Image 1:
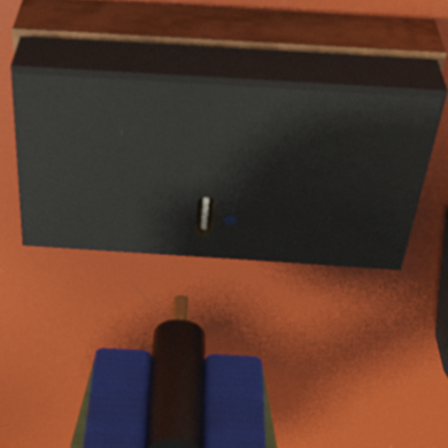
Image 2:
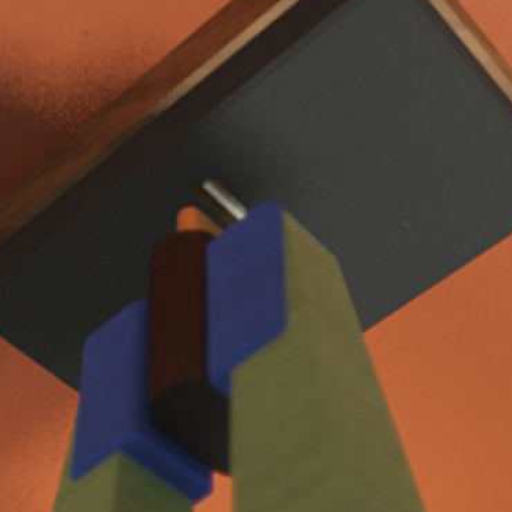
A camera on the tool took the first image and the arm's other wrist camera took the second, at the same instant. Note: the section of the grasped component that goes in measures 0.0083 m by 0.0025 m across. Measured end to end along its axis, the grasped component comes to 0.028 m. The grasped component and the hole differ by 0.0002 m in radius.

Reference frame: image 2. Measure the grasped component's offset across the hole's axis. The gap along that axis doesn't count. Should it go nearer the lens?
No

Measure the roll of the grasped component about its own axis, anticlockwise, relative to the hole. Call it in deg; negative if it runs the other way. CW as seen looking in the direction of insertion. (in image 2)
1

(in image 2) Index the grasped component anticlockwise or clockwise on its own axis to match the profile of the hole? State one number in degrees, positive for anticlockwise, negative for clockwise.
-1

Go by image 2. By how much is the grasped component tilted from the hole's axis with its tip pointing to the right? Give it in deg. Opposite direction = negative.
0

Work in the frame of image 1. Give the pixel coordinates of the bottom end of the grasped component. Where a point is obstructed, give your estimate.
(180, 312)

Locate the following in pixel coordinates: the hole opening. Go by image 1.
(204, 217)

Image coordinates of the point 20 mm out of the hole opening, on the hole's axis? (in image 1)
(203, 307)

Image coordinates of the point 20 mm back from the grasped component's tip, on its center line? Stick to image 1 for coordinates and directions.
(175, 420)

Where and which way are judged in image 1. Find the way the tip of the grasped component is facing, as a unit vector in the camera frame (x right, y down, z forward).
[0.07, -0.59, 0.80]

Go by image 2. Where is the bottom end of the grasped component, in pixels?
(210, 234)

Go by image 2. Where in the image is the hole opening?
(225, 206)

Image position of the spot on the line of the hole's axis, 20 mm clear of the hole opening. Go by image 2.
(232, 318)

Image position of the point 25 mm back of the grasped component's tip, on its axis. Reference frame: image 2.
(217, 409)

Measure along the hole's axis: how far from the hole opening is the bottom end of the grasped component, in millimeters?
15 mm

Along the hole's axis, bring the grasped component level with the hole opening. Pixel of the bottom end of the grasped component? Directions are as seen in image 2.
(207, 153)

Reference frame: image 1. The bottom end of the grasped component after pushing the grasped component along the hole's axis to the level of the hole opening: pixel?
(183, 245)
